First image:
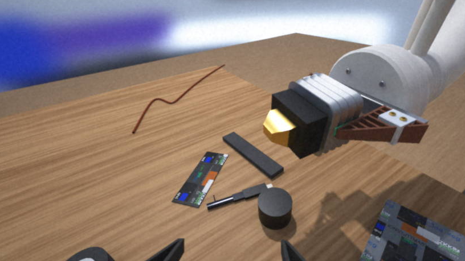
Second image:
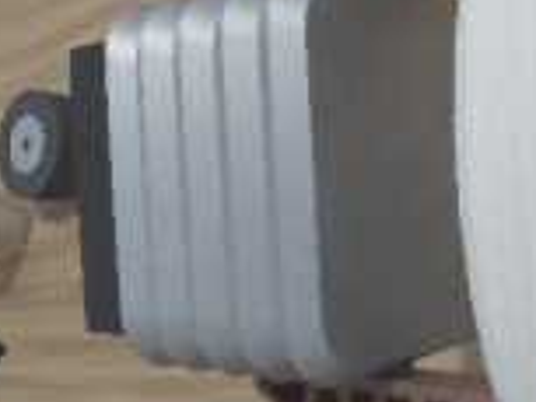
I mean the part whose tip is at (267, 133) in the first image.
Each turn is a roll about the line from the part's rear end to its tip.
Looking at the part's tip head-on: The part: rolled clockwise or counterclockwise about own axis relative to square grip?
clockwise
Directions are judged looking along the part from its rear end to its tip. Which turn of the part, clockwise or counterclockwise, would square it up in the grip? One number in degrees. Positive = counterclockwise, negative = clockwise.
-4.9
